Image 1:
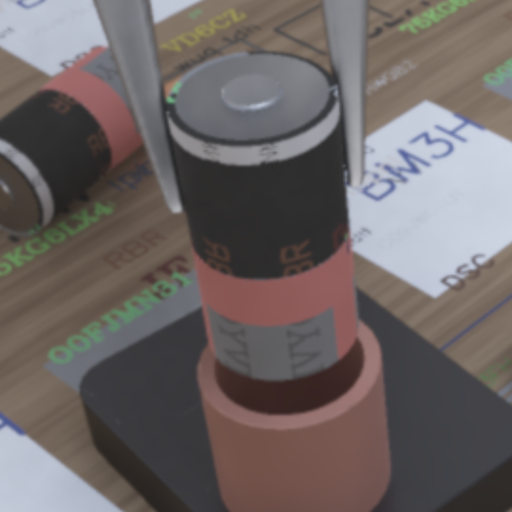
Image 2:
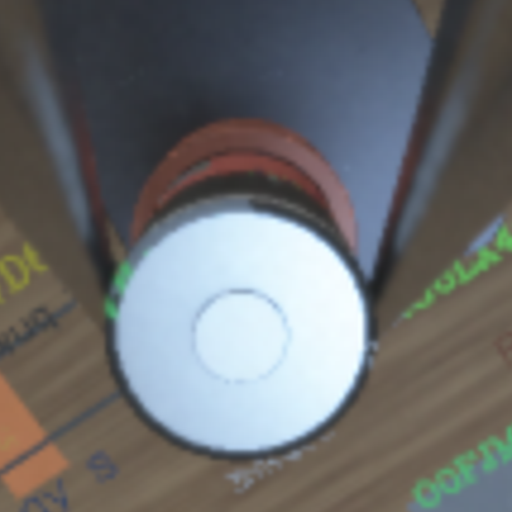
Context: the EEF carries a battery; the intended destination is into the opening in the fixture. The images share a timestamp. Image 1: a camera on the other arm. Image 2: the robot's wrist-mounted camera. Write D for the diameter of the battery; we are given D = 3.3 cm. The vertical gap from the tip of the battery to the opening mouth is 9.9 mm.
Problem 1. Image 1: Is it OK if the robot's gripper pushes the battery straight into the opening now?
Yes. It's lined up and straight, so push it straight in.

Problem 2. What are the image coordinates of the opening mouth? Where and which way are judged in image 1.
(289, 362)

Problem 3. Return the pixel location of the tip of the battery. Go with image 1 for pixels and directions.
(284, 329)

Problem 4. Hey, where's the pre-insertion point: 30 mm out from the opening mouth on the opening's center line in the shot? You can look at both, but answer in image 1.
(275, 258)

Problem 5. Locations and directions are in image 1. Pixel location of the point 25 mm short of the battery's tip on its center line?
(272, 240)

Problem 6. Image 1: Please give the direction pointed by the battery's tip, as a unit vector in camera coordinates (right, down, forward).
[0.01, 0.75, 0.66]

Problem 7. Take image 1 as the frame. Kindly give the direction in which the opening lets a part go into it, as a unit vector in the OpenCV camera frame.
[0.02, 0.75, 0.66]

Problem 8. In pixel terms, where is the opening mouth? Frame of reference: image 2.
(244, 239)

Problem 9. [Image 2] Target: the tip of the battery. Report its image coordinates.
(242, 248)

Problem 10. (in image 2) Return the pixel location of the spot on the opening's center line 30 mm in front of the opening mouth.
(242, 270)

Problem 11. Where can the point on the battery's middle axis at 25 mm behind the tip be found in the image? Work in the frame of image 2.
(241, 276)

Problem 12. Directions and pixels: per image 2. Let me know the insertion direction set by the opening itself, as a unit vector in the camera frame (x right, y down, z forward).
[-0.06, -0.34, 0.94]

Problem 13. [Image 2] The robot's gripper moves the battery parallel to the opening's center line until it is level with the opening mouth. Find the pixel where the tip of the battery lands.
(242, 239)

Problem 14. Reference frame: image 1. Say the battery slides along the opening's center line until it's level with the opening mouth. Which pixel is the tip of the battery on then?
(288, 361)
